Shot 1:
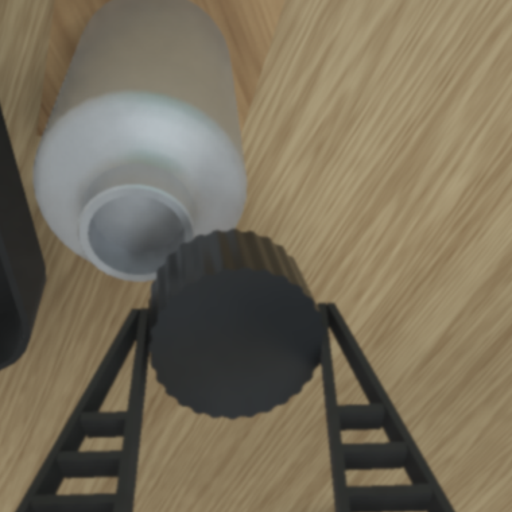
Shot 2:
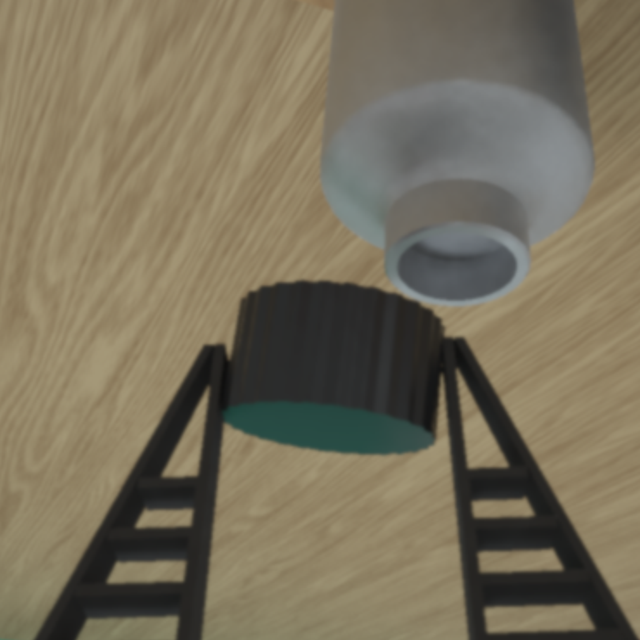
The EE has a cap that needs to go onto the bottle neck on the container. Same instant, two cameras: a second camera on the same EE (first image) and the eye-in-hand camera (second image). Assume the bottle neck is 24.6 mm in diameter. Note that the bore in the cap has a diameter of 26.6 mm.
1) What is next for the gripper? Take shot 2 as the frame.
Swing the cap's rear end 4° right and 11° closer to the camera, pivoting on its leading end. Move the cap 18.2 mm right and 7.1 mm farther from the camera. Then push it straight on.
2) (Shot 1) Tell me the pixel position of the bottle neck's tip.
[136, 236]
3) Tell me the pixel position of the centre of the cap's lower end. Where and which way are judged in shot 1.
[228, 301]
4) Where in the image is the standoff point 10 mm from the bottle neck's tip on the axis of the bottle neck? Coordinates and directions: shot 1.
[133, 265]
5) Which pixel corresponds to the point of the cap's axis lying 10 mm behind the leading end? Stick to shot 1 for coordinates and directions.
[234, 327]
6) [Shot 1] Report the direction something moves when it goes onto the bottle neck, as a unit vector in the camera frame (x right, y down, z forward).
[-0.08, -0.61, 0.79]
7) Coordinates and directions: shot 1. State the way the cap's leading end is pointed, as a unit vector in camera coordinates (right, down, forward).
[-0.15, -0.44, 0.89]
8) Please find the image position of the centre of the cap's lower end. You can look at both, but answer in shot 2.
[342, 320]
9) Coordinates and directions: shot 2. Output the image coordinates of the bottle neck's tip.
[456, 268]
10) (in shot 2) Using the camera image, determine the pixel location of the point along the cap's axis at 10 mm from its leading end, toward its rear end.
[334, 383]
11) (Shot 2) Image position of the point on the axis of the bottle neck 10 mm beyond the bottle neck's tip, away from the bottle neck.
[457, 319]
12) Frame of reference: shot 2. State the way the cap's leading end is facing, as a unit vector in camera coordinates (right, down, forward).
[0.11, -0.93, 0.36]
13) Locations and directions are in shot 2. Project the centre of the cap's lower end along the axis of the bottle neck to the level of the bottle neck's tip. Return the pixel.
[347, 241]
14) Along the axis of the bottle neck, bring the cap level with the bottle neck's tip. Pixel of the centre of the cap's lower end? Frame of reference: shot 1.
[225, 257]
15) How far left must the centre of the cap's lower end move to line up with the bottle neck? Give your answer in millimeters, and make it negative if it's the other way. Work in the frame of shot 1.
18.9
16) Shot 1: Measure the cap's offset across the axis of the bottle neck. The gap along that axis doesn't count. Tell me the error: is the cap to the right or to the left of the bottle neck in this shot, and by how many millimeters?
To the right, 18.9 millimeters
